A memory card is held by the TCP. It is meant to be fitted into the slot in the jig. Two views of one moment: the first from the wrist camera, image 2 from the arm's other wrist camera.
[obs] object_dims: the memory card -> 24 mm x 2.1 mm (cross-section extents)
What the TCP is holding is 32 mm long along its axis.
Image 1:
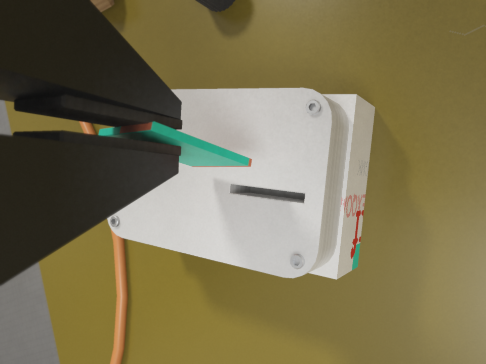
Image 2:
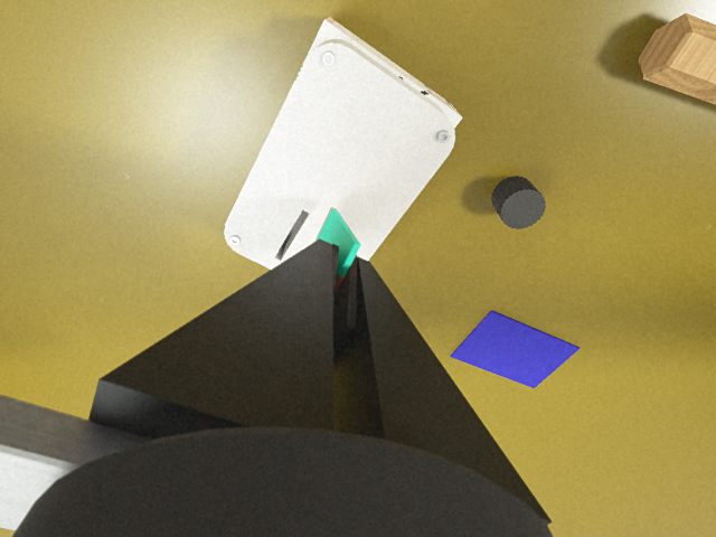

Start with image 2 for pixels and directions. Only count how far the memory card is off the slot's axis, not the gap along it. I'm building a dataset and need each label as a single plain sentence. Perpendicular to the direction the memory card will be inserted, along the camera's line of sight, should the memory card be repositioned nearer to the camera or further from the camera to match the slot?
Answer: It should be repositioned further from the camera.
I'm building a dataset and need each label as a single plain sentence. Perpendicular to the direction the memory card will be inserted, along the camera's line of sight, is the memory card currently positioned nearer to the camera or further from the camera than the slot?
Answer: It is positioned nearer to the camera.
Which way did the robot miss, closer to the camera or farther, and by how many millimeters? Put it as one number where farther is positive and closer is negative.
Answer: -8.0 mm
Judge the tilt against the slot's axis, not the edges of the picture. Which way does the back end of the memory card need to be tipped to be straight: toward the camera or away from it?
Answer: The back end needs to be tipped away from the camera.
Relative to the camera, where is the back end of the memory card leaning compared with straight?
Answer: Toward the camera
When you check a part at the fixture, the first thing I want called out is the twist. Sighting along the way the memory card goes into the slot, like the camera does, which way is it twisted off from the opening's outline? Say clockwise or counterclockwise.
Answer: counterclockwise
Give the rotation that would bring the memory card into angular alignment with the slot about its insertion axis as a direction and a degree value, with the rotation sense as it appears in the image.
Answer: clockwise 3 deg
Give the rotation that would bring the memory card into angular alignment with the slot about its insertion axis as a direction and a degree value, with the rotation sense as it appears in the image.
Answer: clockwise 3 deg
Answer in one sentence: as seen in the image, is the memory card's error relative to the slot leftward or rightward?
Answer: Its error is rightward.
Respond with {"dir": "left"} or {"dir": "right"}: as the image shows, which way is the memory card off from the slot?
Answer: {"dir": "right"}
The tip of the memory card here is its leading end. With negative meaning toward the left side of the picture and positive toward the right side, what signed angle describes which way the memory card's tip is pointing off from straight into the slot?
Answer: -14°
